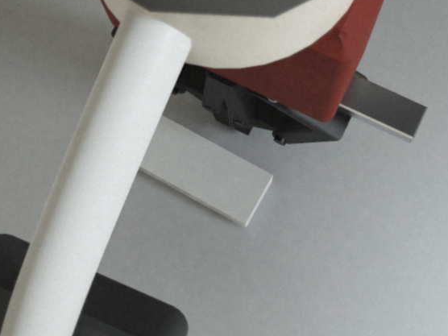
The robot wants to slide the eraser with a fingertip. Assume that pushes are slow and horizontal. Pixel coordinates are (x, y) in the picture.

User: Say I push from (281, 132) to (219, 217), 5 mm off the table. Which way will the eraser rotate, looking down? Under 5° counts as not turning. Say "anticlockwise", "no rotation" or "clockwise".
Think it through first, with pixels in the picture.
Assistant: In the picture, it goes mostly down.
The center of mass is at (198, 168).
The push's line passes right of the center of mass.
Pushing down, right of the center of mass, turns it clockwise.
Answer: clockwise
